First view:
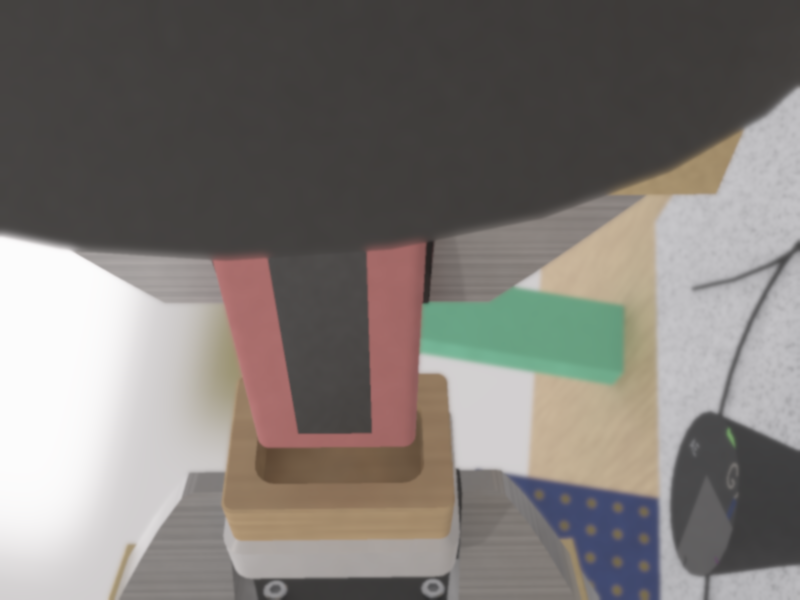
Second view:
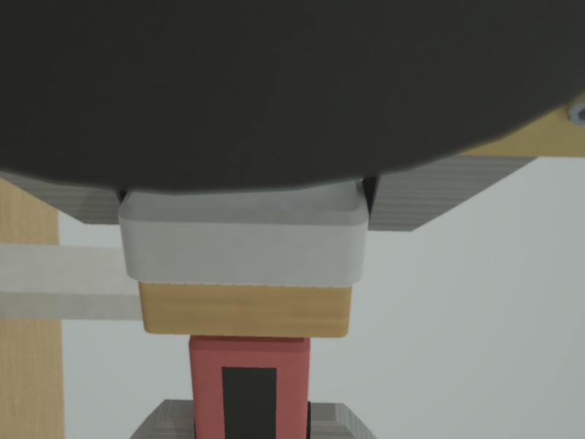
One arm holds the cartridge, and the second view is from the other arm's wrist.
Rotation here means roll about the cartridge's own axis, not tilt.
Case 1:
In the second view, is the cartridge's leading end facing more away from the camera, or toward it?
Toward

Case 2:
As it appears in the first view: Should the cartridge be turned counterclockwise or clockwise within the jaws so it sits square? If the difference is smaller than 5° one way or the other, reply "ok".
ok
